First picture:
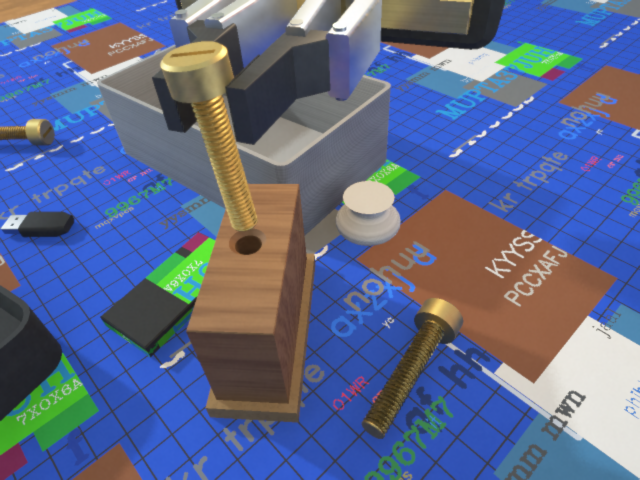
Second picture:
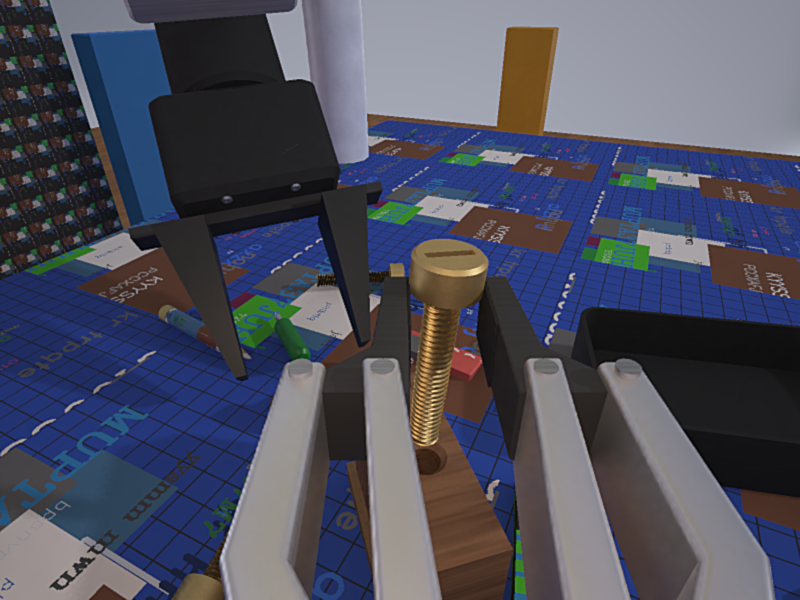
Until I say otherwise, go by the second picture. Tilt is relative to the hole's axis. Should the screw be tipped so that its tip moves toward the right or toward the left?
Its tip should move toward the right.
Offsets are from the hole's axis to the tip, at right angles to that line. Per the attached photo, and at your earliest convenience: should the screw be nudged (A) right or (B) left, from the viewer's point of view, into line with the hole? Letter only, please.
A
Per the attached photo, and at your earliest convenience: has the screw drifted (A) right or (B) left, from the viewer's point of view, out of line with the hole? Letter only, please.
B
